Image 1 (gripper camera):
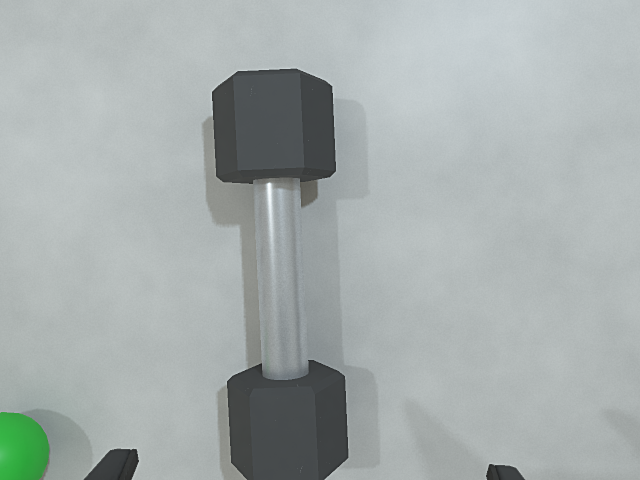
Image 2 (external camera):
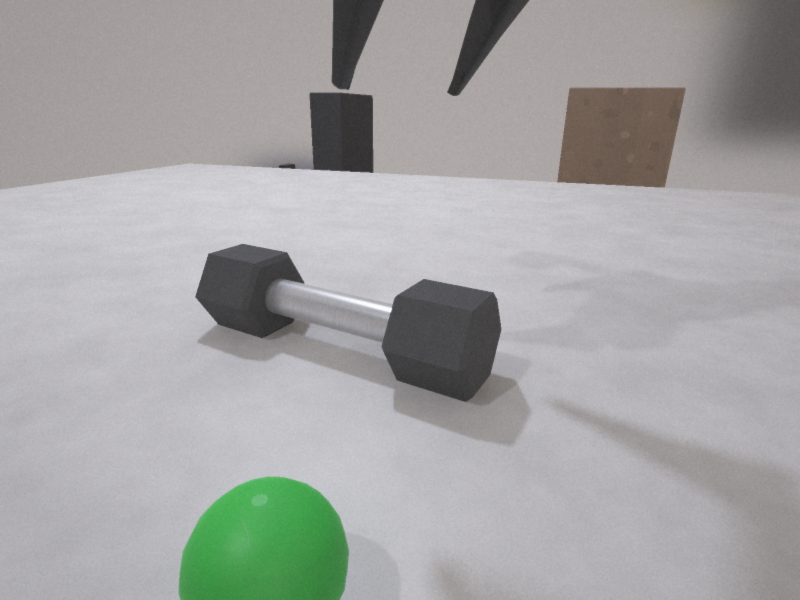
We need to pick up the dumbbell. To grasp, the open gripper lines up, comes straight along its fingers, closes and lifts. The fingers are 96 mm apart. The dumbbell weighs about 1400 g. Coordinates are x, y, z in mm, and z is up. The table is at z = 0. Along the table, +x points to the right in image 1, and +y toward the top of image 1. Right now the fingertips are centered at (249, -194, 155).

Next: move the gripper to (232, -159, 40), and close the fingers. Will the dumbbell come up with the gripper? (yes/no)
no
